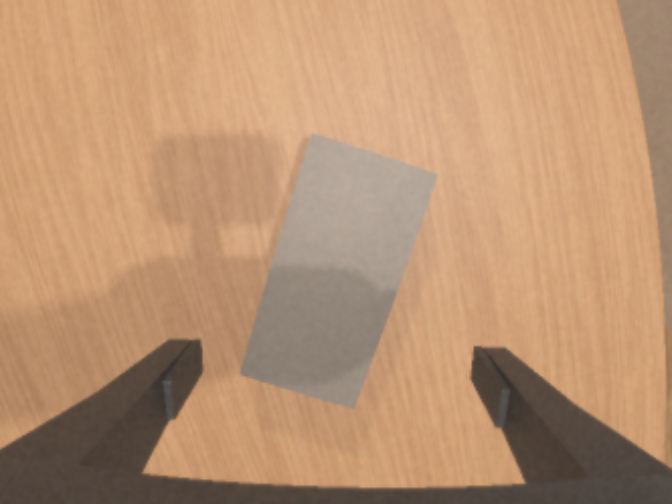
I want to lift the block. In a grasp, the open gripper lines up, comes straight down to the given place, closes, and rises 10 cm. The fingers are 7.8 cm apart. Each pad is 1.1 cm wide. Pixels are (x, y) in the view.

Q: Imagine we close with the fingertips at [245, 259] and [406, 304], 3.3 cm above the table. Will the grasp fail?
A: No
